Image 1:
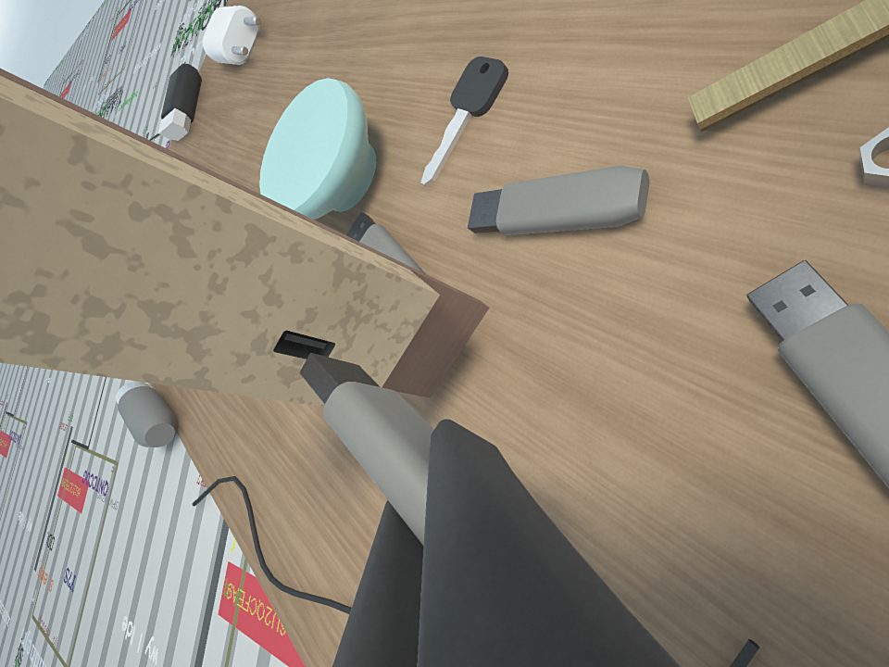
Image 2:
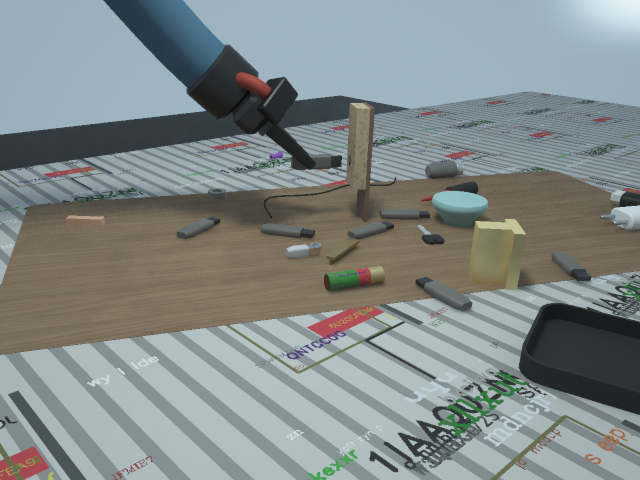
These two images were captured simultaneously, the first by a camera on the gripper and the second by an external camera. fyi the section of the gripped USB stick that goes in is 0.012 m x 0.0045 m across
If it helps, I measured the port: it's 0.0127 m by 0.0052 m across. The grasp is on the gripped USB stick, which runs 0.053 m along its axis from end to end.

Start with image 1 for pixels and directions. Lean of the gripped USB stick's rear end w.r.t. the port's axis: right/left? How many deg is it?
Right, 3.0°

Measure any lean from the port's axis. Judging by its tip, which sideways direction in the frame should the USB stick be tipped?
Right

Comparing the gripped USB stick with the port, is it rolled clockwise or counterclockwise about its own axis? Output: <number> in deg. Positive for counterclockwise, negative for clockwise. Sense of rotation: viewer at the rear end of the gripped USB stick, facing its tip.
-1.1

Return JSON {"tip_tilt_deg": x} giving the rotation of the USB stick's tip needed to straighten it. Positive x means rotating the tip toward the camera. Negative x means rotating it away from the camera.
{"tip_tilt_deg": 1.9}

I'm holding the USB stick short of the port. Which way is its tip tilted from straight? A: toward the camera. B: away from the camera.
B

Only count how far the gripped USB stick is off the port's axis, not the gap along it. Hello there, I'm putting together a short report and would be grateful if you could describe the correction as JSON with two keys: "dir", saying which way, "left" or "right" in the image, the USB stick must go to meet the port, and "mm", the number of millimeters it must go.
{"dir": "left", "mm": 1}

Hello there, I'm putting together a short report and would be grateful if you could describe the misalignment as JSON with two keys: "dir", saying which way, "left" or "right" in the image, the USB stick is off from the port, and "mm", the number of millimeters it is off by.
{"dir": "right", "mm": 1}

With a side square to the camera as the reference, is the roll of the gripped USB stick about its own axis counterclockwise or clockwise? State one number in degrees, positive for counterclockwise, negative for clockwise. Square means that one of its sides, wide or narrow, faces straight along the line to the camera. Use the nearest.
27.2

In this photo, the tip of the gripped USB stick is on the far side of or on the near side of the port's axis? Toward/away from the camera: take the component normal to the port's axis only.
Near side

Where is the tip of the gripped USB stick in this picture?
[330, 368]

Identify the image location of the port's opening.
[305, 347]

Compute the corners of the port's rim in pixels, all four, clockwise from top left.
[284, 329], [336, 343], [324, 363], [272, 351]

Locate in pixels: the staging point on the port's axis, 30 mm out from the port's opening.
[378, 445]

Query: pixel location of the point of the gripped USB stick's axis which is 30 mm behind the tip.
[420, 470]

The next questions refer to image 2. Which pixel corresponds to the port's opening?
[349, 160]

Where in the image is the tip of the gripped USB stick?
[341, 161]

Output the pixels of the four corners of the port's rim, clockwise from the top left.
[349, 154], [350, 155], [350, 167], [349, 165]

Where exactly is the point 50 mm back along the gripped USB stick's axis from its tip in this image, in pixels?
[294, 162]

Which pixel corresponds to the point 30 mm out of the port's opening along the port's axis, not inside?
[322, 160]

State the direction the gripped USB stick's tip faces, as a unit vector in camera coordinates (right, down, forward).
[0.97, -0.06, 0.23]

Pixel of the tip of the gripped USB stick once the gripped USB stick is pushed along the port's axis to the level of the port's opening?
[350, 161]

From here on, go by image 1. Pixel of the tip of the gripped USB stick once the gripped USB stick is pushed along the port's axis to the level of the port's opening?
[309, 341]

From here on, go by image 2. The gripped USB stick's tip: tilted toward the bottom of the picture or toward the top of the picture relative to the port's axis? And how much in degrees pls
Up, 0.9°

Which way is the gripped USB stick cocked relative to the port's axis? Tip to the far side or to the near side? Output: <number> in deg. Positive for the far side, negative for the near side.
3.5

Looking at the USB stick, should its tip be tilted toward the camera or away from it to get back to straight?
toward
